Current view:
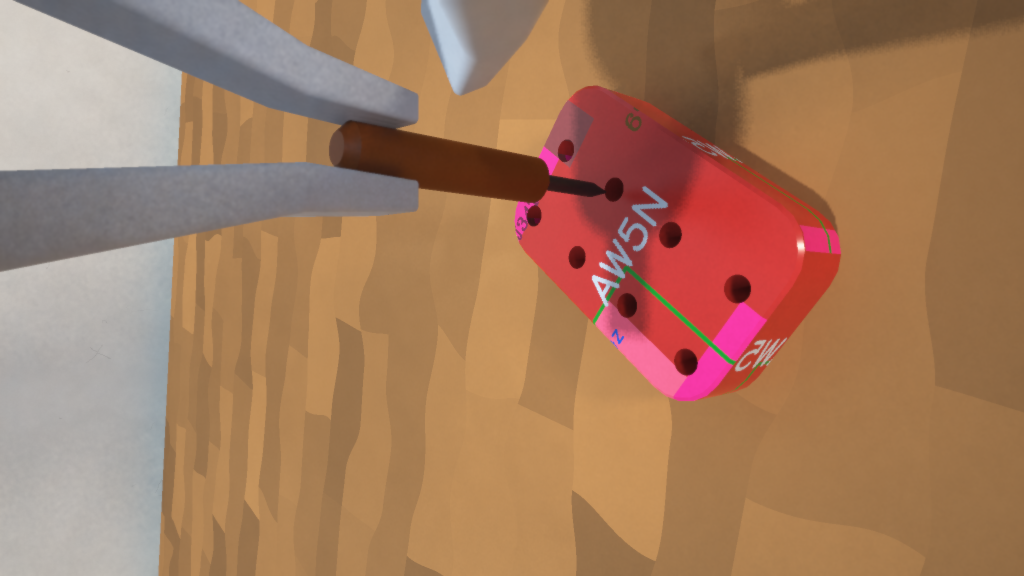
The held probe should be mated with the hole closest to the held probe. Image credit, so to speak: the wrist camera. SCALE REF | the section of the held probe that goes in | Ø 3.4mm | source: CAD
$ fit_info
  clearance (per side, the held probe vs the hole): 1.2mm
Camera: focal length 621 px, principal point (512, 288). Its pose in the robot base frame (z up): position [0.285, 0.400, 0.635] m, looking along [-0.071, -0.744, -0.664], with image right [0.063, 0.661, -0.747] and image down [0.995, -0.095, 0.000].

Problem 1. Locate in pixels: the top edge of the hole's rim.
(616, 177)
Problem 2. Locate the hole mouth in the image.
(613, 189)
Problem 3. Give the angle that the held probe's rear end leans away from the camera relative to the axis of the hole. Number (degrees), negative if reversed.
1
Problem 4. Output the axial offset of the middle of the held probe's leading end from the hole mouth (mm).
3.1 mm
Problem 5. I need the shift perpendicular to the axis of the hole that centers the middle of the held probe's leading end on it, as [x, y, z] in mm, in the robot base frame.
[-1.0, 0.0, 0.0]
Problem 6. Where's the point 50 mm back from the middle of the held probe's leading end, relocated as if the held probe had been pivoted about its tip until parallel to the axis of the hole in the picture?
(427, 163)
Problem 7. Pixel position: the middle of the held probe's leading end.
(605, 192)
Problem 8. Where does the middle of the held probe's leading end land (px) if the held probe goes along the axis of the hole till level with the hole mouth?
(614, 193)
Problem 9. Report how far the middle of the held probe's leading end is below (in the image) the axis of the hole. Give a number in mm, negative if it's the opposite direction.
0.9
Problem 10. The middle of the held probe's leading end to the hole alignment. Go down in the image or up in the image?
up
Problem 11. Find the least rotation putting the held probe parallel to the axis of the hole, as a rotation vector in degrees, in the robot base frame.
[0, 0, 0]
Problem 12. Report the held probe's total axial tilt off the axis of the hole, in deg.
1 degree
